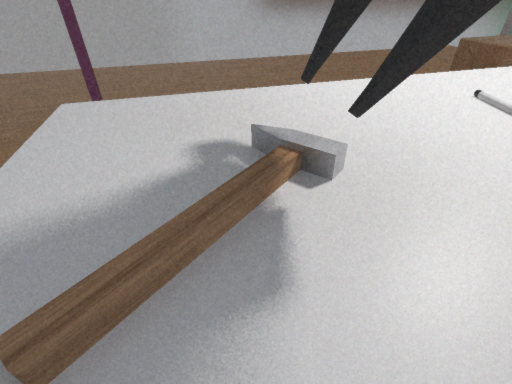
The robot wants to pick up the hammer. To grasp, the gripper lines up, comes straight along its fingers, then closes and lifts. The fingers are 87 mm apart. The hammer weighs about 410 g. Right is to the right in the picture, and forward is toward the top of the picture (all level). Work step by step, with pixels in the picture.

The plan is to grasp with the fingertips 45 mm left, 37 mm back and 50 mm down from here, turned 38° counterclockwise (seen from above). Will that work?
Open fingertips: (233, 156) and (319, 188)
Their height above the table: 9 mm
Way in: clear.
The fingers overlap it by 14 mm from their tips.
Width at the pads: 21 mm
Once gripped, the pads press on it head-on.
Weight: about 410 g
Center of mass: (291, 157)
The pads can hold that.
Answer: Yes
